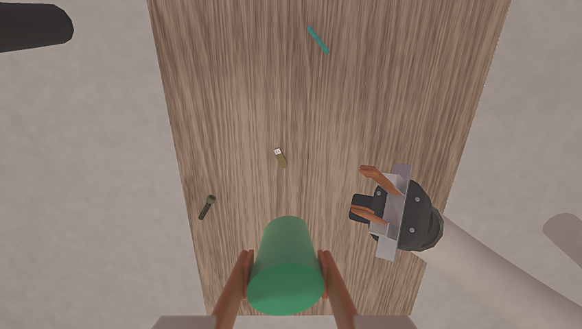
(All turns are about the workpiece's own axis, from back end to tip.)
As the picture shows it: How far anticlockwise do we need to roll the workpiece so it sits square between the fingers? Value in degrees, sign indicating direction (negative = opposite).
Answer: -10.2

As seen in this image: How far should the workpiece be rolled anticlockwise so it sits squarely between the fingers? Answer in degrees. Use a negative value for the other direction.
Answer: -10.2
